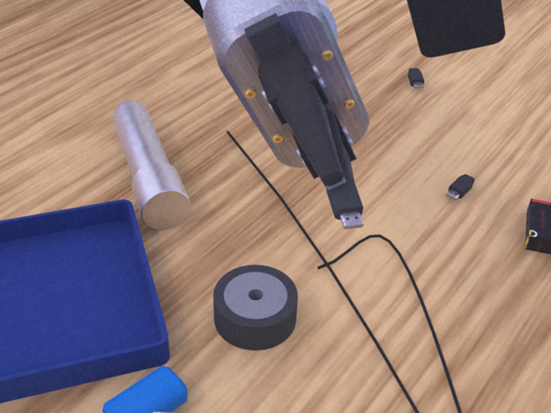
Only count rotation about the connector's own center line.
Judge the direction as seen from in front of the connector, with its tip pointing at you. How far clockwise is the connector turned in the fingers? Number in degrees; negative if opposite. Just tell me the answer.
+25.6
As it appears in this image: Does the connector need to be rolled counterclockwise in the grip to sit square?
yes
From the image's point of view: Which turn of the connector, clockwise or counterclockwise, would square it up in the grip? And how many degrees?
25.6 degrees counterclockwise
